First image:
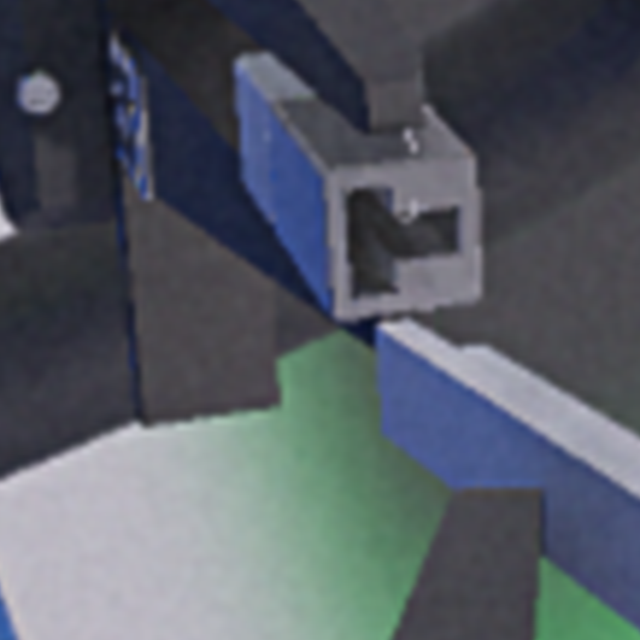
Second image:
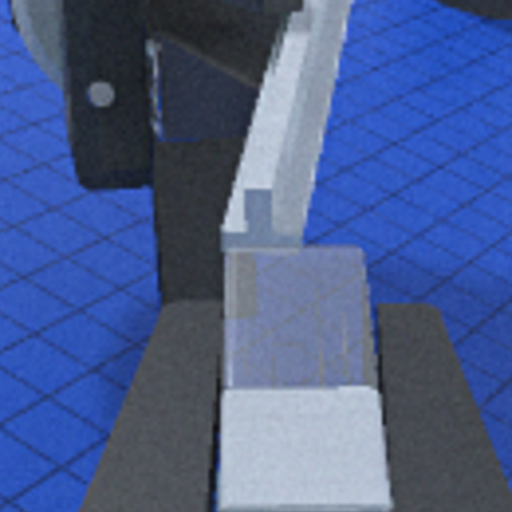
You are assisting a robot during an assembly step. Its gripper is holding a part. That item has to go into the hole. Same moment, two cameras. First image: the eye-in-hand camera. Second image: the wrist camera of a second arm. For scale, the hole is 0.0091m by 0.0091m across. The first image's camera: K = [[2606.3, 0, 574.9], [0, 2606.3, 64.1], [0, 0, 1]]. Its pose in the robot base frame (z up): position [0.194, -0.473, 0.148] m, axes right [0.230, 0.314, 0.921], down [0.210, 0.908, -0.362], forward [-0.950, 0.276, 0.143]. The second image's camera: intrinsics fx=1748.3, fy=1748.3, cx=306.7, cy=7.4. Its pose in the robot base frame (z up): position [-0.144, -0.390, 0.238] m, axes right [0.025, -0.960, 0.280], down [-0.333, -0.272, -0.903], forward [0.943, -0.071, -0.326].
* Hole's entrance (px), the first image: (403, 238)
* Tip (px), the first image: (432, 371)
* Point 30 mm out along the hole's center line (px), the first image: (511, 376)
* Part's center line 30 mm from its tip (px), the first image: (586, 473)
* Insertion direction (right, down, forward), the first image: [-0.31, -0.25, 0.92]
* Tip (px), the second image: (258, 221)
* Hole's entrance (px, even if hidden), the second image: (294, 303)
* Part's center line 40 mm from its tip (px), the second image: (305, 34)
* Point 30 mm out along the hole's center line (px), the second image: (288, 147)
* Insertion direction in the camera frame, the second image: [0.03, 0.40, -0.91]
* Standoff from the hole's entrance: 19.7 mm
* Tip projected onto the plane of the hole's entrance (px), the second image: (259, 331)
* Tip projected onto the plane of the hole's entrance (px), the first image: (368, 281)
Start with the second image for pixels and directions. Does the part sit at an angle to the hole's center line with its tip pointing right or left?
Left
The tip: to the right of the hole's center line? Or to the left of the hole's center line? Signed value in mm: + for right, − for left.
-3.3
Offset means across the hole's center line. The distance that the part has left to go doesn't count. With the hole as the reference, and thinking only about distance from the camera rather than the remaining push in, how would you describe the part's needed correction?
Closer to the camera
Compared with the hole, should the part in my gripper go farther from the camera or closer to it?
It should go closer to the camera.
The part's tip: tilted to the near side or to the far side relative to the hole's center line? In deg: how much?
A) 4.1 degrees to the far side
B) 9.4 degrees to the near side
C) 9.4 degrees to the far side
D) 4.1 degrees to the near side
A
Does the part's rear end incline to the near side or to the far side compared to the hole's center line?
Near side
